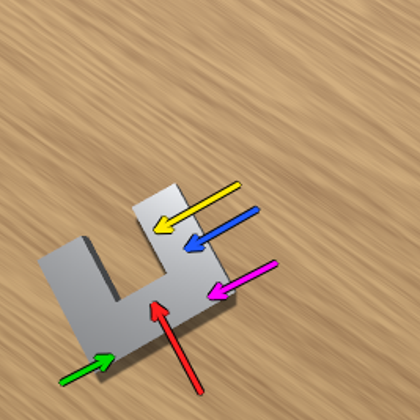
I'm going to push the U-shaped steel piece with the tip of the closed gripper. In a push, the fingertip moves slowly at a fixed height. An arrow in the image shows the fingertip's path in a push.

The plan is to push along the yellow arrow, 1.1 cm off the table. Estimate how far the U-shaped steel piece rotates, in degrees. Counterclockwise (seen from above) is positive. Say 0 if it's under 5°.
11
